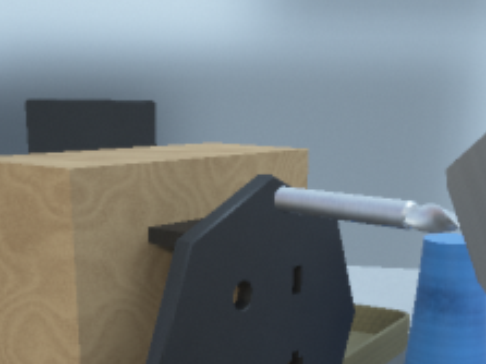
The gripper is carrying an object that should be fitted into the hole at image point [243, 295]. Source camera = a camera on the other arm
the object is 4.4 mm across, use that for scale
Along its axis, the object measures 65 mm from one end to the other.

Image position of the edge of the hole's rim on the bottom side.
[241, 310]
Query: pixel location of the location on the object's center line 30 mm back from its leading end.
[417, 216]
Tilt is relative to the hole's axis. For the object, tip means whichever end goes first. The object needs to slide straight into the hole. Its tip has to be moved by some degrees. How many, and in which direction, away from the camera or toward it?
10 degrees, toward the camera.
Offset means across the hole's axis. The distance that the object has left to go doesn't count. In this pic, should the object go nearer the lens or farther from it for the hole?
Farther
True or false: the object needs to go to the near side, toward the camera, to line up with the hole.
False
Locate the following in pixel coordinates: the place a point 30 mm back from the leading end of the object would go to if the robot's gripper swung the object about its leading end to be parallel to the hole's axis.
[436, 215]
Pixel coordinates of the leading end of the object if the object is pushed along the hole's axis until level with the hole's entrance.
[244, 195]
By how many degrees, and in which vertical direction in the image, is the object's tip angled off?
2° up
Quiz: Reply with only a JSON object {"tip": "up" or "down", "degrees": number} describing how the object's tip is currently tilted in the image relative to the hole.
{"tip": "up", "degrees": 2}
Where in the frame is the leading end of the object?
[281, 199]
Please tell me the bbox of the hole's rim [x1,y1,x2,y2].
[233, 280, 252, 310]
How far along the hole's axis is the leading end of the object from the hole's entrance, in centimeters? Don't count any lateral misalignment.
0.8 cm
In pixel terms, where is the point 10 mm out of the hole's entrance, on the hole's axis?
[286, 304]
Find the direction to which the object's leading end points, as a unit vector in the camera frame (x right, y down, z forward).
[-0.68, -0.21, 0.70]
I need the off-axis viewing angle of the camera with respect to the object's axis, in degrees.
44 degrees
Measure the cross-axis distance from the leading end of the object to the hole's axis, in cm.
1.9 cm
